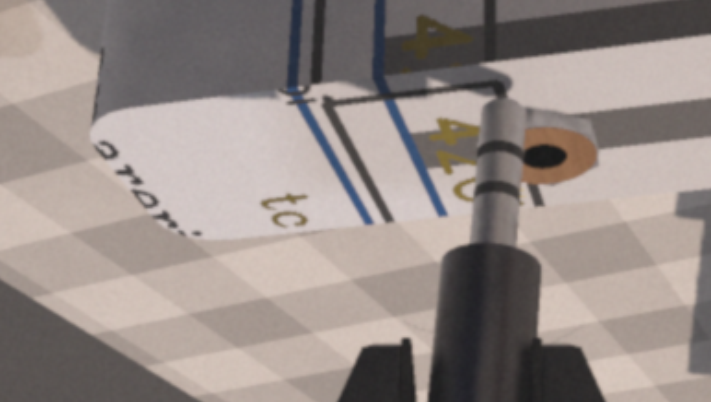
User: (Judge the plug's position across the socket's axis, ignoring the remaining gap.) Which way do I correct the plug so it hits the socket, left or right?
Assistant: right
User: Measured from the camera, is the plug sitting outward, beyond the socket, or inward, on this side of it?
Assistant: Inward
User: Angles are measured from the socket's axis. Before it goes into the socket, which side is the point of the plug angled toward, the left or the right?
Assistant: It's angled toward the right.
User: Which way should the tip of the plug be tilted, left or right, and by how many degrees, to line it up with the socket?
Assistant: Left, 4 degrees
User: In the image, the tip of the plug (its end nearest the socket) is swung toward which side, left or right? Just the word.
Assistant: right
